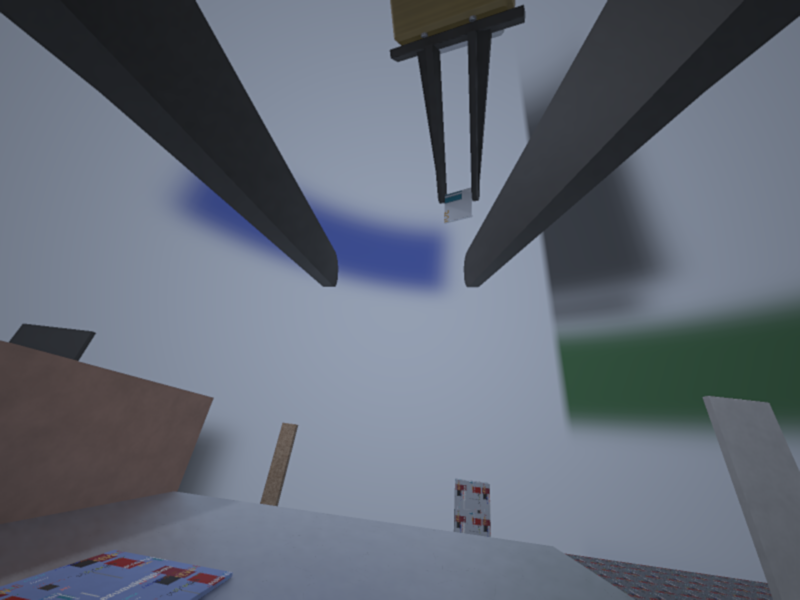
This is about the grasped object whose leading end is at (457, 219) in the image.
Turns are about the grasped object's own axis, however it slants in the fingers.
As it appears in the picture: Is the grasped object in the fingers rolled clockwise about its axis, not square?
No
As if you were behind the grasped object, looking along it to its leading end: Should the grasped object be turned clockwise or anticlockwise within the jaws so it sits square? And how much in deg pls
6° anticlockwise
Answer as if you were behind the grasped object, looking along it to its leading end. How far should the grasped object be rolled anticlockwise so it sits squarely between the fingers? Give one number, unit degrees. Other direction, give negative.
6
